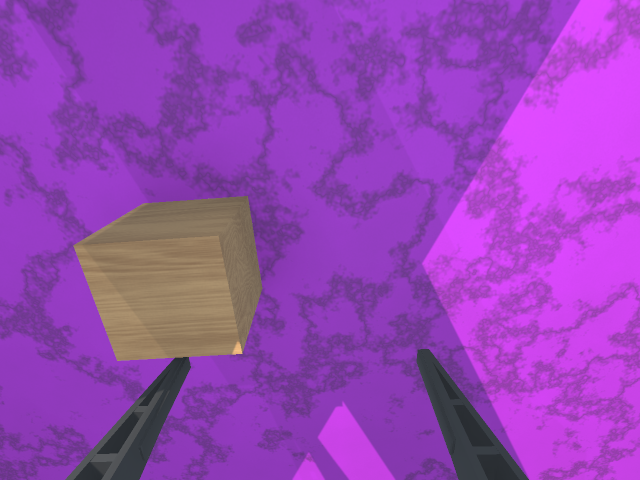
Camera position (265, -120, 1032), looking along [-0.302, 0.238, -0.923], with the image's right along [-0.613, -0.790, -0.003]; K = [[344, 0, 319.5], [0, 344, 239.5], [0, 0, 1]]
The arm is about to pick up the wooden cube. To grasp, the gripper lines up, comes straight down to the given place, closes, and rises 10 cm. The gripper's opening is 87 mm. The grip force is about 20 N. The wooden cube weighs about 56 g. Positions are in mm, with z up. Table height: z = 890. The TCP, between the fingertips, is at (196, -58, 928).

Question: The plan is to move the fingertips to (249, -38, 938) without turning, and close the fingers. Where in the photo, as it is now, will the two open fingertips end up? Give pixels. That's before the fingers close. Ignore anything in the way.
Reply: (20, 311) and (286, 303)

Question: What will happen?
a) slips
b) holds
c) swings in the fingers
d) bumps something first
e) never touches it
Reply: e

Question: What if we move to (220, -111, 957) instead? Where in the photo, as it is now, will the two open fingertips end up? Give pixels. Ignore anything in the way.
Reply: (228, 282) and (580, 272)

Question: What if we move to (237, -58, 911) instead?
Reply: (130, 266) and (350, 259)

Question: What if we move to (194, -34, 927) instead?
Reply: (153, 392) and (367, 387)

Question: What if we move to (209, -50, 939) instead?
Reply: (136, 370) and (384, 365)

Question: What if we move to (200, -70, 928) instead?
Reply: (206, 340) and (439, 334)
